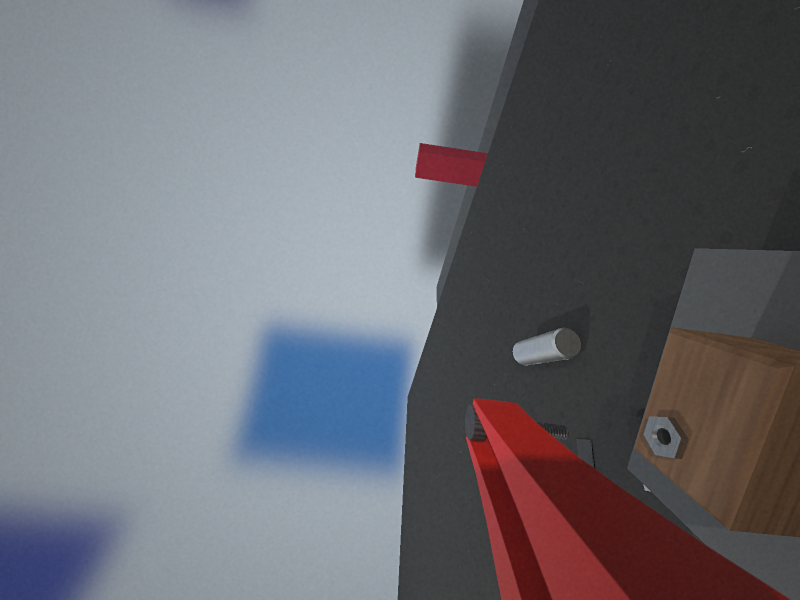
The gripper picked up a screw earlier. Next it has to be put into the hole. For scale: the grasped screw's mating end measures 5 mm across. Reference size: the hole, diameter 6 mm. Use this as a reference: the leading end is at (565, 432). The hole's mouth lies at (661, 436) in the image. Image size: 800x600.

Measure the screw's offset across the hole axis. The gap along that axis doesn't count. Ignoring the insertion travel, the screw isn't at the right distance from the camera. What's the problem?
It's too close to the camera.
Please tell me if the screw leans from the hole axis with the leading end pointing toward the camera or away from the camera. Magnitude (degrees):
0°
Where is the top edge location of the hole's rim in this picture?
(659, 427)
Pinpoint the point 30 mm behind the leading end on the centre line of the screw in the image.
(483, 423)
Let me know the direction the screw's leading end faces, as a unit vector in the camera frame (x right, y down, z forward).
[0.99, 0.13, 0.05]
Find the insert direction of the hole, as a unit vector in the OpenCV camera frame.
[0.99, 0.13, 0.05]
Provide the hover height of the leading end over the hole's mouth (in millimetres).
39.9 mm
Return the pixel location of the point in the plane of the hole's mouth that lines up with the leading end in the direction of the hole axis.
(670, 443)
